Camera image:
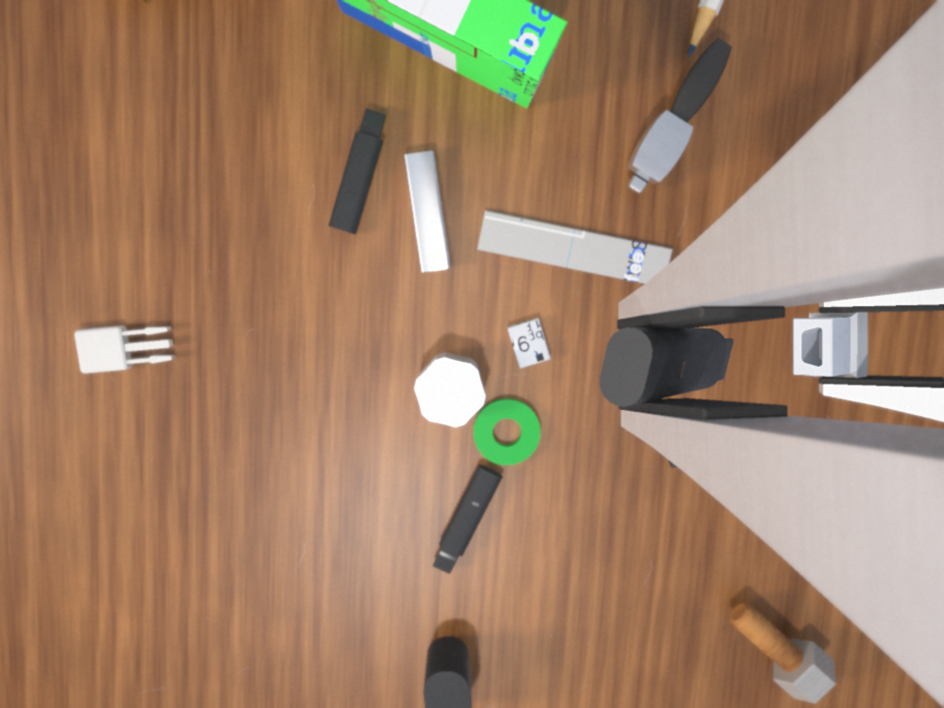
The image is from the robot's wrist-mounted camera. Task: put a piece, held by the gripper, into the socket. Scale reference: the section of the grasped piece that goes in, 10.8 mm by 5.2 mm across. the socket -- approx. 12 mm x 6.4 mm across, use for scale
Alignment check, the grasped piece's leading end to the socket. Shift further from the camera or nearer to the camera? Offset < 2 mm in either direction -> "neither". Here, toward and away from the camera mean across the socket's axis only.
Further

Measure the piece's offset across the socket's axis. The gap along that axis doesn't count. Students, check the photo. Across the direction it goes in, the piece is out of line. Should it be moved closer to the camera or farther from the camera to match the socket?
Farther

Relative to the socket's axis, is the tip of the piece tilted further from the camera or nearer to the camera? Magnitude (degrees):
15 degrees further

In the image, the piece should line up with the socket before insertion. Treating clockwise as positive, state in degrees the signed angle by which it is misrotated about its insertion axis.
+14°

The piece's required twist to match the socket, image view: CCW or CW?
CCW

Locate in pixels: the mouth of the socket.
(812, 346)

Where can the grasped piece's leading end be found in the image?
(719, 357)

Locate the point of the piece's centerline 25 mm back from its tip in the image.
(687, 360)

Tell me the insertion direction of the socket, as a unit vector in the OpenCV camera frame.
[0.76, -0.05, 0.65]

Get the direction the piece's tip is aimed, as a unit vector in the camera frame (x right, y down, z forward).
[0.56, -0.03, 0.83]

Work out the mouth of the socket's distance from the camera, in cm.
24.6 cm

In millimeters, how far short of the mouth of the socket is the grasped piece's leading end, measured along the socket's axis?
57.4 mm

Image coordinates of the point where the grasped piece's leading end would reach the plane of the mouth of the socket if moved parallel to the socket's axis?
(820, 346)

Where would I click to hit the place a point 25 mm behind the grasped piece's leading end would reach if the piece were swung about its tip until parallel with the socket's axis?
(661, 363)
